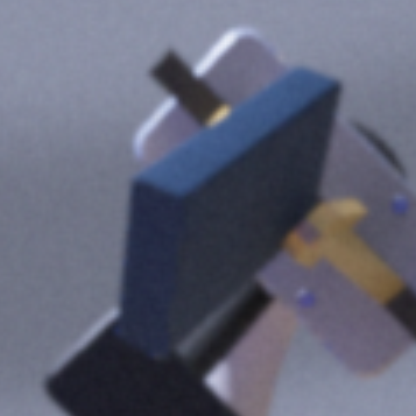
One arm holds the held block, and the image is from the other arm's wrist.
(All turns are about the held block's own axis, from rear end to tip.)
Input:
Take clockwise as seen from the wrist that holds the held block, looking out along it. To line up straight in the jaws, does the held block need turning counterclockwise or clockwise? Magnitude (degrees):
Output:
Counterclockwise, 26°
